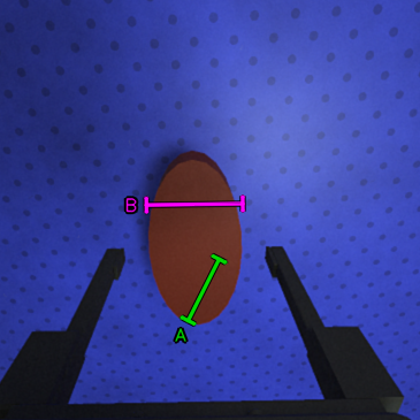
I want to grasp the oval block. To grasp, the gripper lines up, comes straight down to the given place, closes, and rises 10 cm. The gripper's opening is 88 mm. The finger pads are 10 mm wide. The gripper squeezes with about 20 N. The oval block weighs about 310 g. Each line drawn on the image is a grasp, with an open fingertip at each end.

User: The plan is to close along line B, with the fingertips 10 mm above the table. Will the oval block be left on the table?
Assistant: No.
